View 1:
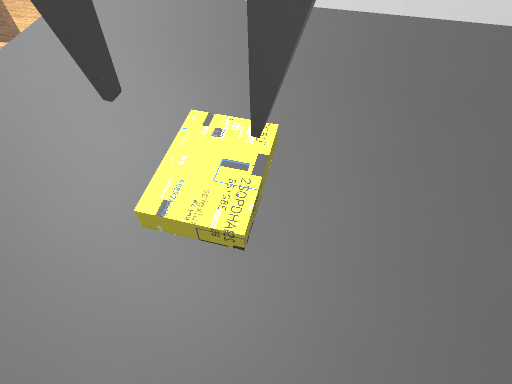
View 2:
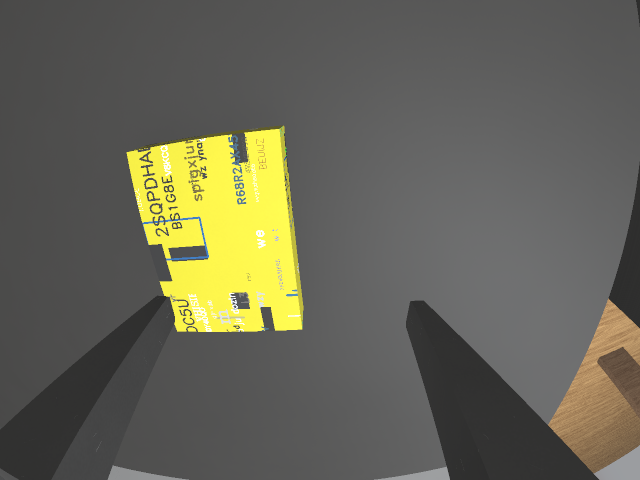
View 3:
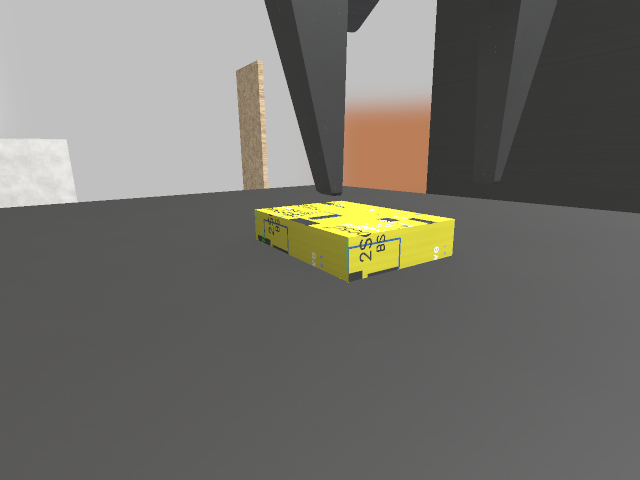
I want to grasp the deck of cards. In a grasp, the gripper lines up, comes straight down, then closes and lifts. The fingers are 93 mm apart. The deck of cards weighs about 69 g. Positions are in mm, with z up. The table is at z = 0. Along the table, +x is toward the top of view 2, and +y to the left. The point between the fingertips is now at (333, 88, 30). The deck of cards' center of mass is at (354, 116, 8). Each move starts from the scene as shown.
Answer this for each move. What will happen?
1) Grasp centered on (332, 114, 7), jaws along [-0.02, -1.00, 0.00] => It's held firmly, and lifts cleanly.
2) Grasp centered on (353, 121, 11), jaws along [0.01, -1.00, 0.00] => It's held firmly, and lifts cleanly.
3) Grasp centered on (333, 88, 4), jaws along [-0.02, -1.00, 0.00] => A finger hits the deck of cards on the way in.
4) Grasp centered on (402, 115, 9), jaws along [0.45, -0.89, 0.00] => It slips out as the fingers close.
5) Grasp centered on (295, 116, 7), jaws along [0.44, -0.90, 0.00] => A finger catches its edge, and pushes it aside.
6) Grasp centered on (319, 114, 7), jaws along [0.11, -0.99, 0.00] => It's held firmly, and lifts cleanly.
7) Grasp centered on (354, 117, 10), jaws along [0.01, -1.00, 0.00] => It's held firmly, and lifts cleanly.
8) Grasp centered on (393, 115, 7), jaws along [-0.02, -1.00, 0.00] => It's held firmly, and lifts cleanly.
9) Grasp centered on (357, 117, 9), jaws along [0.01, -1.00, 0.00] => It's held firmly, and lifts cleanly.
